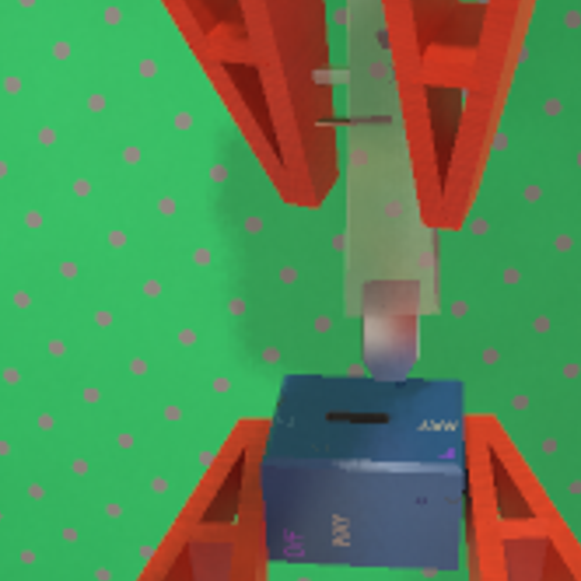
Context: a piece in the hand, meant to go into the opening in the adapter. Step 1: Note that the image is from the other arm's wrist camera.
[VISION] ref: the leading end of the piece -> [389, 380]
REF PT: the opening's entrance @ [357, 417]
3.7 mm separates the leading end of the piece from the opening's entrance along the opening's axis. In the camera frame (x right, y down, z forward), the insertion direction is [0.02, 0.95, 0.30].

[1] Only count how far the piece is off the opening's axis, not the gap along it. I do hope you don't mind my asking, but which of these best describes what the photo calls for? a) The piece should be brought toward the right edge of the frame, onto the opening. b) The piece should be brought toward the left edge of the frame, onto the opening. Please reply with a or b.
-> b
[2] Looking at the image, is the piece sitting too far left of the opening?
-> No
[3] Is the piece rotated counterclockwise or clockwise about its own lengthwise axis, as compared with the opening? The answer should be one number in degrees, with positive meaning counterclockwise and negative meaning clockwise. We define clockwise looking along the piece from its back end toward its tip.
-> +8
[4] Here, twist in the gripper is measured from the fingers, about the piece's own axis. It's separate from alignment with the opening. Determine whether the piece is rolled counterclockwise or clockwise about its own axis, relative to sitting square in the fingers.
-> Counterclockwise
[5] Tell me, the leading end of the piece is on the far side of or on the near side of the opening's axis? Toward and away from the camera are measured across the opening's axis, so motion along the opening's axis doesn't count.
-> Far side
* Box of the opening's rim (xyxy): [326, 412, 389, 423]
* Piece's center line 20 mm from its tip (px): [391, 236]
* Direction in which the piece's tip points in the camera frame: [0.02, 0.95, 0.30]
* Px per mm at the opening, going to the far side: 4.3
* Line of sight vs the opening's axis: 57°
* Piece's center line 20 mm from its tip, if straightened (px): [391, 236]
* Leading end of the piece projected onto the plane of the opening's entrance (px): [389, 404]
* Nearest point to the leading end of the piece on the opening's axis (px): [357, 393]
